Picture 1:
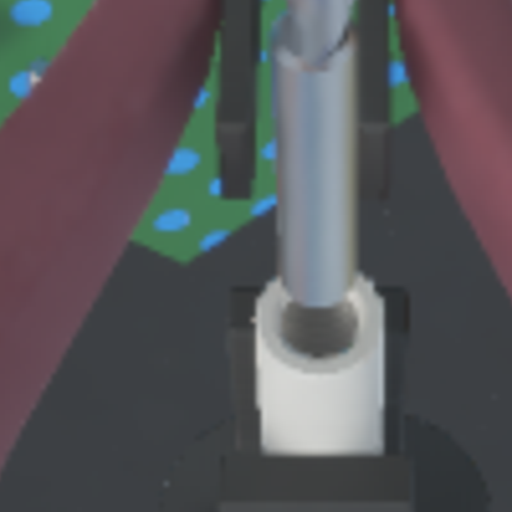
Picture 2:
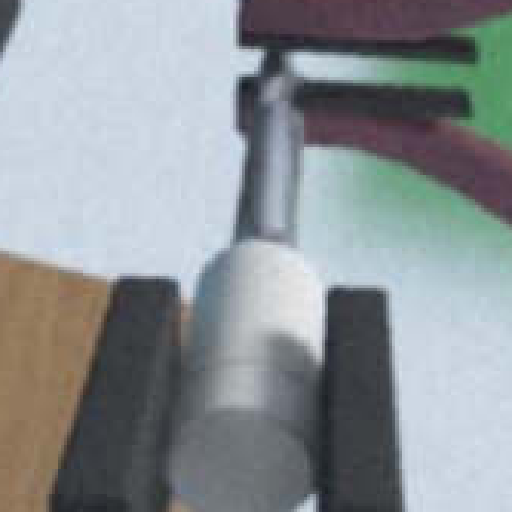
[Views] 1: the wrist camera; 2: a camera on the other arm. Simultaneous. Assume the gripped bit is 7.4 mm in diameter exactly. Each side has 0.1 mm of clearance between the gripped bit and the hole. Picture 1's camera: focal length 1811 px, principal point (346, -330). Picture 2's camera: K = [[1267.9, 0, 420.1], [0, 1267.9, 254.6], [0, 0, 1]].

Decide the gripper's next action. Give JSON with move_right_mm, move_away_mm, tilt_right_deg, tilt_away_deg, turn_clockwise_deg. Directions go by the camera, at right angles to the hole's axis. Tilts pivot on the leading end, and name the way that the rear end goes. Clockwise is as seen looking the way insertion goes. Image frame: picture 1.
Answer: {"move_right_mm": 0.1, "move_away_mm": 0.0, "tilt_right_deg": 0, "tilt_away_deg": 0, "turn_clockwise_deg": 0}
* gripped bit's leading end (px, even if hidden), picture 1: (317, 276)
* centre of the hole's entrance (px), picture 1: (319, 317)
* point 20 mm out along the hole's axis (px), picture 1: (317, 202)
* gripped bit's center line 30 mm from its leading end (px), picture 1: (314, 87)
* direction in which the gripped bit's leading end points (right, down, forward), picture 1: [0.00, 0.76, 0.65]
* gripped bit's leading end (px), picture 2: (262, 259)
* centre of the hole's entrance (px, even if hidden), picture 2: (258, 294)
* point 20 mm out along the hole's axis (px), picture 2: (267, 208)
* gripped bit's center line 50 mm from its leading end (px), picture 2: (280, 90)
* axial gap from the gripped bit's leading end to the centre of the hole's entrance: 0.0074 m
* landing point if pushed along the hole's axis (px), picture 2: (259, 293)
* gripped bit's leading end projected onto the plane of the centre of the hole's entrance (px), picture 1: (318, 317)
